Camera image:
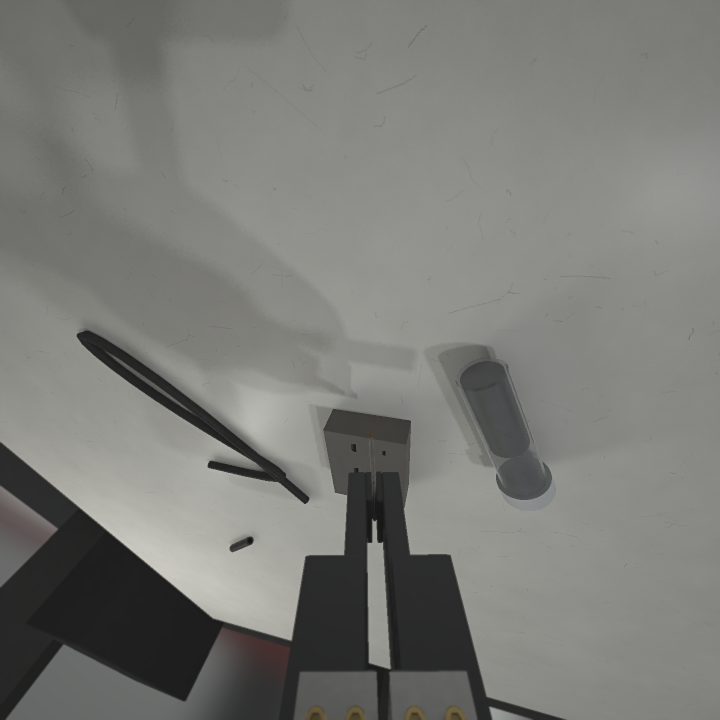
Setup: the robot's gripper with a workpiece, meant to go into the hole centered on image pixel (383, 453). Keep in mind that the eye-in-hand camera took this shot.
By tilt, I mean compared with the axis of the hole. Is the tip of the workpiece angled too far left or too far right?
Too far left
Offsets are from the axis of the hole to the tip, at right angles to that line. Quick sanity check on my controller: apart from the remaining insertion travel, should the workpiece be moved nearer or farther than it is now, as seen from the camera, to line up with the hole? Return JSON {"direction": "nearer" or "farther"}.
{"direction": "farther"}
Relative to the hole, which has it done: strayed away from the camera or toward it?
toward
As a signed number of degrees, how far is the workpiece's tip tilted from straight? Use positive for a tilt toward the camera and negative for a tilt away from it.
-15°
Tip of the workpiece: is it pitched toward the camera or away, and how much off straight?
Away, 15°
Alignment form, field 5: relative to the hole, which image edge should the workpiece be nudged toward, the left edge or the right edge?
Right edge
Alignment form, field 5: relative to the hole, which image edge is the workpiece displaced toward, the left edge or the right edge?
Left edge
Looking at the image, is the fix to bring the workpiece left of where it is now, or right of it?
The fix is to bring it right.
